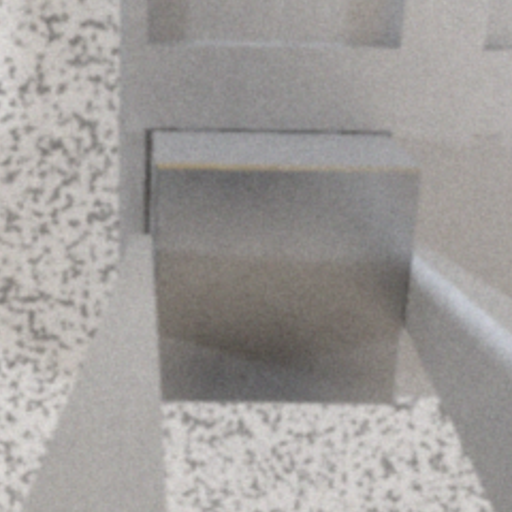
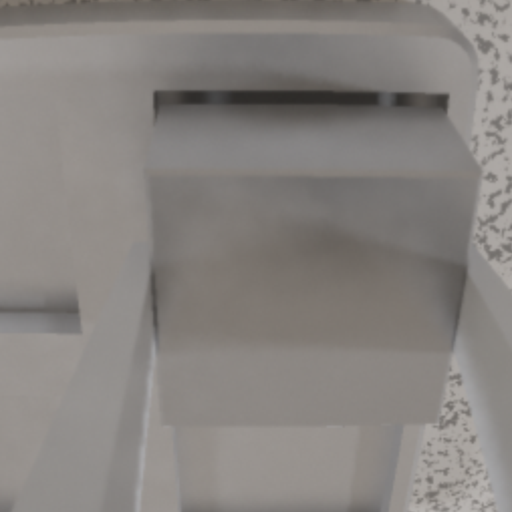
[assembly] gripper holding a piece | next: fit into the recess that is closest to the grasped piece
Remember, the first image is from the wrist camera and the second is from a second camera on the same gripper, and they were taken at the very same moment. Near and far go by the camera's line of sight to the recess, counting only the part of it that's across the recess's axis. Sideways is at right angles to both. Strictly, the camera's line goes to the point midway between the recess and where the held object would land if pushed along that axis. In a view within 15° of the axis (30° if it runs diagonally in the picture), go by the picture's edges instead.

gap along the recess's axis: 0.1 mm
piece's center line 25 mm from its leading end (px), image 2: x=307, y=301
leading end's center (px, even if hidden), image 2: x=298, y=227
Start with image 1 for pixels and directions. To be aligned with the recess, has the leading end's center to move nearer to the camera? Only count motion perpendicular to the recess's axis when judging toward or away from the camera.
no
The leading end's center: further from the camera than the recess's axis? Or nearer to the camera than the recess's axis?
nearer
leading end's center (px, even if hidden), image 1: x=262, y=242
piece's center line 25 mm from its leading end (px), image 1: x=278, y=284
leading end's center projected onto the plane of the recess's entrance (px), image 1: x=262, y=242
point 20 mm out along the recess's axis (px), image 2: x=306, y=279
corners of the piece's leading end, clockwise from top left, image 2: x=165, y=106, x=436, y=109, x=408, y=329, x=174, y=330
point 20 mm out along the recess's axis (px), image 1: x=273, y=279
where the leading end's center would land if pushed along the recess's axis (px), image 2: x=297, y=226
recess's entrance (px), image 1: x=261, y=246
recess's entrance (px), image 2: x=298, y=222
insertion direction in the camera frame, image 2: [0.00, -0.50, 0.86]
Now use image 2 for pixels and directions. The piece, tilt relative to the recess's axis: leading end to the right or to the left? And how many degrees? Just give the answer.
0 degrees
